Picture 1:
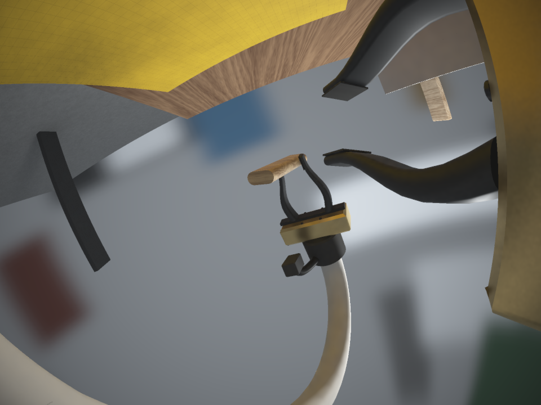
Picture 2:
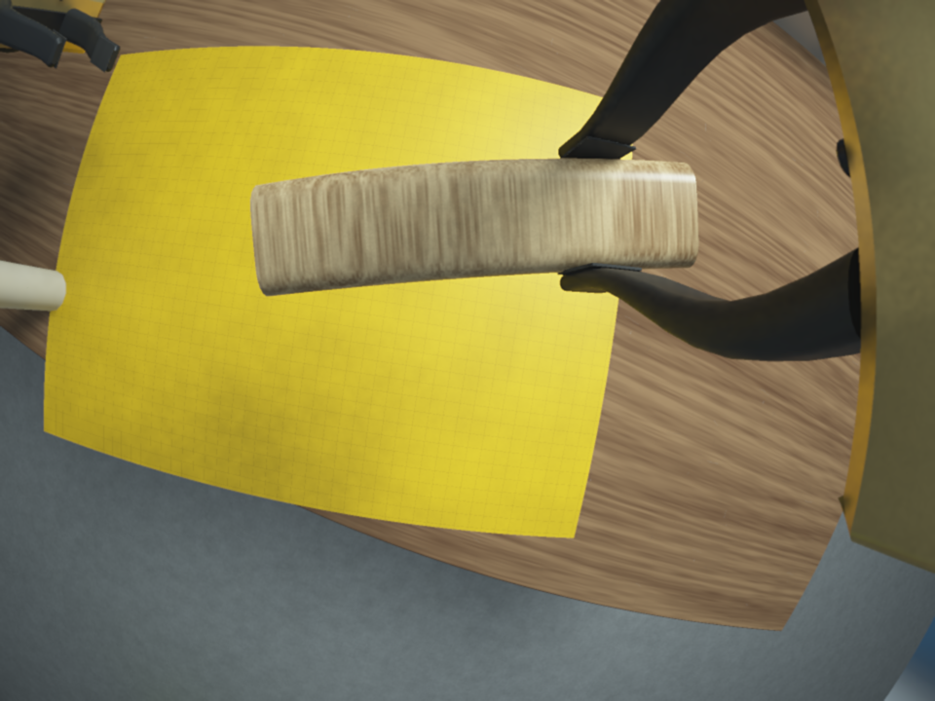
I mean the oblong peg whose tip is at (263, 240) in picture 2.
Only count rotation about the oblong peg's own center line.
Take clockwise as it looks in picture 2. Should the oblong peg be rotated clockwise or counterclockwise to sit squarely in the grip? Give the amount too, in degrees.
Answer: 11 degrees clockwise

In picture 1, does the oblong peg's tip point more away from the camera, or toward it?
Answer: Toward

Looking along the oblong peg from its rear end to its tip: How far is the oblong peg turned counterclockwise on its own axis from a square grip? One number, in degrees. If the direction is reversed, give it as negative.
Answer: 11
